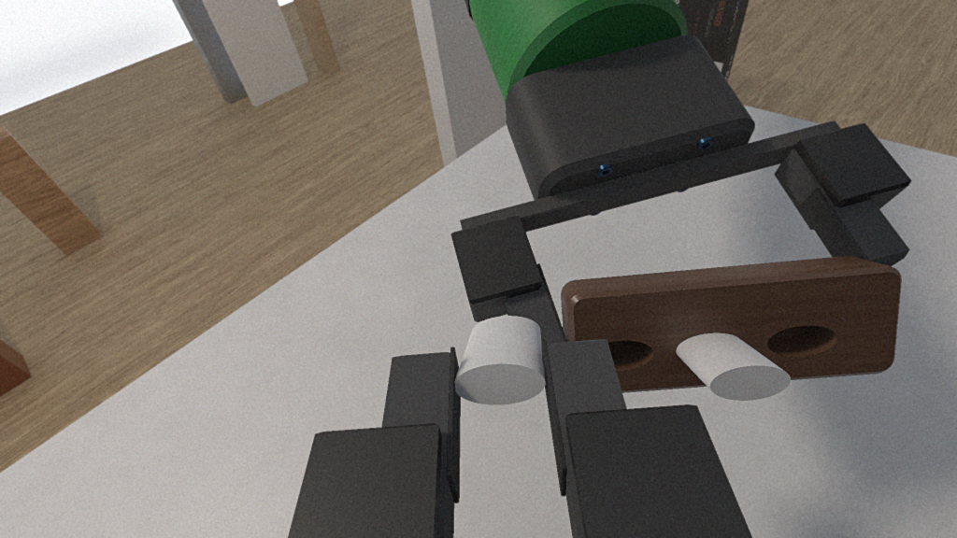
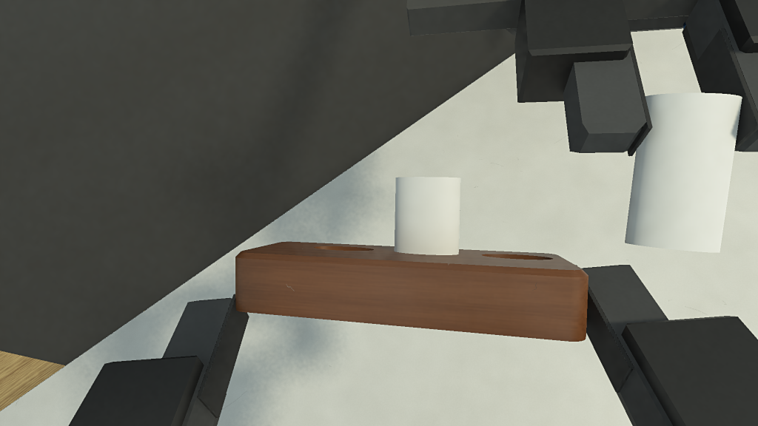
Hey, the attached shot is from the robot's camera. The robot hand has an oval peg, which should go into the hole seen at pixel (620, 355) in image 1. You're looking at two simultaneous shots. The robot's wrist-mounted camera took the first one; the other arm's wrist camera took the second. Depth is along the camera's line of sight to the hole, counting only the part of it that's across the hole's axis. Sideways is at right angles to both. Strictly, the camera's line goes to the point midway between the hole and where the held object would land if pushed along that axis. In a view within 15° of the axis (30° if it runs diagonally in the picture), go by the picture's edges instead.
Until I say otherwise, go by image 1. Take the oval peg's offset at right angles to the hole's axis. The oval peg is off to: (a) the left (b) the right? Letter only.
a
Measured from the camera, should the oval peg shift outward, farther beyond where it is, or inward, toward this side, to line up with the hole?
Outward
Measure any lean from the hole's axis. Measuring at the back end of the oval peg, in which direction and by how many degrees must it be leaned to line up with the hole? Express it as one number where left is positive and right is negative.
-3°
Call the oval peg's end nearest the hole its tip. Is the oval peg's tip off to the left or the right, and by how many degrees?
The right, 3°
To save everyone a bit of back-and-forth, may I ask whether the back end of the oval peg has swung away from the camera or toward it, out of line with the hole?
Toward
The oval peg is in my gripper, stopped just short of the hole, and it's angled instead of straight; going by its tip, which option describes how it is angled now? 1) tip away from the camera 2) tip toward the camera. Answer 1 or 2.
1
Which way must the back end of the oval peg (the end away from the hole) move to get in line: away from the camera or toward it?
Away from the camera
